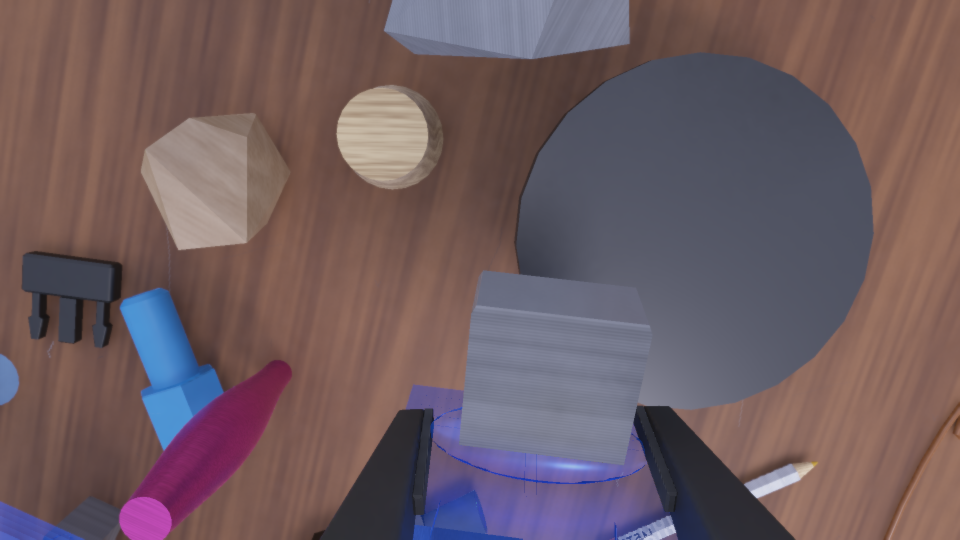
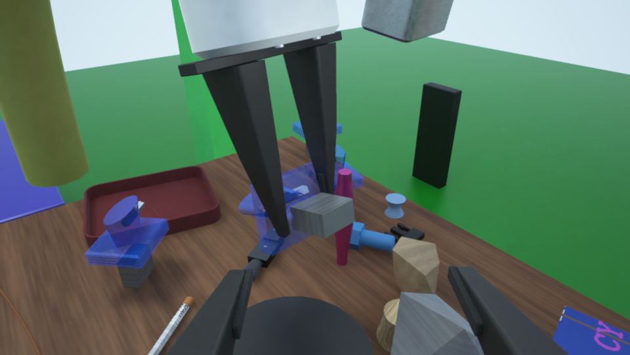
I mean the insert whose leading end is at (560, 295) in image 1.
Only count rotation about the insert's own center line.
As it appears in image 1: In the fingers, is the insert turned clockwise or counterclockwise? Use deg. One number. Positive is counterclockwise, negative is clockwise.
-4
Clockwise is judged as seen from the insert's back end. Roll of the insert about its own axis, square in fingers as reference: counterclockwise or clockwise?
Counterclockwise
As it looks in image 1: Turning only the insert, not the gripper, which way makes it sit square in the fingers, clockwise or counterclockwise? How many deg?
Counterclockwise, 4°
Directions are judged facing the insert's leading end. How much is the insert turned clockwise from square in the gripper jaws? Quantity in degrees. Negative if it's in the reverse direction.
4
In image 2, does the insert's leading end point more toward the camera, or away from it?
Toward
